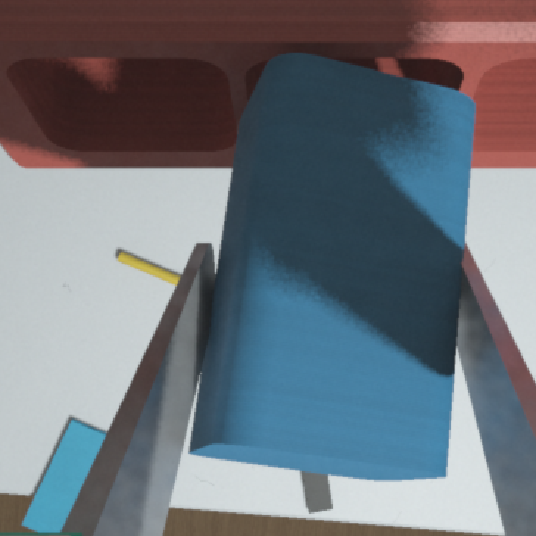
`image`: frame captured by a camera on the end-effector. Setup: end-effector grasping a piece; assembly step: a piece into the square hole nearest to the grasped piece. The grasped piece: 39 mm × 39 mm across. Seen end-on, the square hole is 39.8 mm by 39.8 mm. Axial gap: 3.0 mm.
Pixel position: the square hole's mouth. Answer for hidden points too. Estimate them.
(351, 110)
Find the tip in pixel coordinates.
(350, 117)
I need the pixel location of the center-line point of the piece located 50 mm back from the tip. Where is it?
(320, 374)
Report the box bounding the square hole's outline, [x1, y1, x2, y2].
[242, 58, 470, 151]
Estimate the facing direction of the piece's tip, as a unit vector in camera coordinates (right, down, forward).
[0.12, -0.96, 0.26]
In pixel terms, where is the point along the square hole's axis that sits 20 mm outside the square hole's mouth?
(352, 206)
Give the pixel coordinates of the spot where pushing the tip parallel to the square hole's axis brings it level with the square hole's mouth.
(350, 103)
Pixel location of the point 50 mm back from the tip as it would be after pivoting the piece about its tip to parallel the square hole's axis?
(355, 376)
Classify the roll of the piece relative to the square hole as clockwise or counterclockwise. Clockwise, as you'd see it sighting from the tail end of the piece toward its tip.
Clockwise
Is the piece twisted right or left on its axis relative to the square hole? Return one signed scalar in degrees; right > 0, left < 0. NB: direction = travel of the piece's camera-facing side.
14.8
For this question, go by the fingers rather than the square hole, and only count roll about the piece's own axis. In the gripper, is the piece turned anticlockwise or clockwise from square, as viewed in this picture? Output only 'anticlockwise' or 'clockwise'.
clockwise
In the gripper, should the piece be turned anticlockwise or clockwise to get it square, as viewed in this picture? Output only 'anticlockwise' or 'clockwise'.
anticlockwise
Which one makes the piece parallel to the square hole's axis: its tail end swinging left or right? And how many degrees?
Right, 7.1°
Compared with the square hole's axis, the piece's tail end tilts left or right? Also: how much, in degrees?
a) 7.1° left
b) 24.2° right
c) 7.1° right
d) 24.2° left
a
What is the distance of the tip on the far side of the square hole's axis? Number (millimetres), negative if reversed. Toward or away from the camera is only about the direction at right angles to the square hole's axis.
-2.8
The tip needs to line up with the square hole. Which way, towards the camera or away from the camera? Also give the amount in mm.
Away, 2.8 mm
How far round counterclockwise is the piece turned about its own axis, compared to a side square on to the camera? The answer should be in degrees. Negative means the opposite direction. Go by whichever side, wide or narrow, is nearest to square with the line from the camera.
-14.6
